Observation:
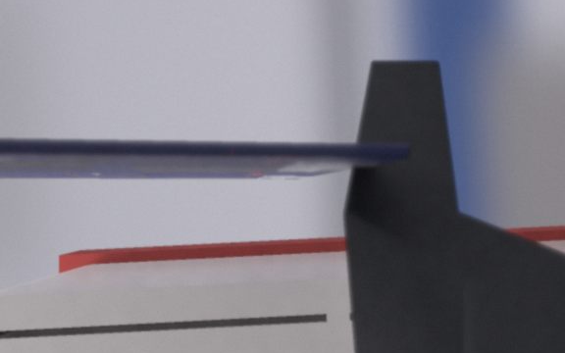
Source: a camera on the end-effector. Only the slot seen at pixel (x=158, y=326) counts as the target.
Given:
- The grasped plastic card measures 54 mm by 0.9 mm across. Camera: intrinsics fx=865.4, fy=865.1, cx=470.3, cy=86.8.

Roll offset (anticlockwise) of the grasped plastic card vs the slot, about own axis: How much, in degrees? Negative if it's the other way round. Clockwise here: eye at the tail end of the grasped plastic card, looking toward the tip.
-3

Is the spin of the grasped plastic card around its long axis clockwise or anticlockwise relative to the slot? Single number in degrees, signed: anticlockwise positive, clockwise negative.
-3

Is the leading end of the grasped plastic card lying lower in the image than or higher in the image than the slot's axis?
higher

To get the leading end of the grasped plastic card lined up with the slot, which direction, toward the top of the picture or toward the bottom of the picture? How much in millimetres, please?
down, 24.4 mm

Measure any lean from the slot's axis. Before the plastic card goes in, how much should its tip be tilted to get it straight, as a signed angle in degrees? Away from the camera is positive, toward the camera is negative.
-15°

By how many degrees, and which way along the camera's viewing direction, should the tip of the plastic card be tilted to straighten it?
15° toward the camera

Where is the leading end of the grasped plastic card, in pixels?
(114, 175)

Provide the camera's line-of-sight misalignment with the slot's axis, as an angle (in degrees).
21°

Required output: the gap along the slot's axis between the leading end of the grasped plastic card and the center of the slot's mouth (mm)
12.7 mm

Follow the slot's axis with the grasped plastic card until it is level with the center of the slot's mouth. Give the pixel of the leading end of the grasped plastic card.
(144, 174)

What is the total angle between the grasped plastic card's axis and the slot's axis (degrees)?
15°
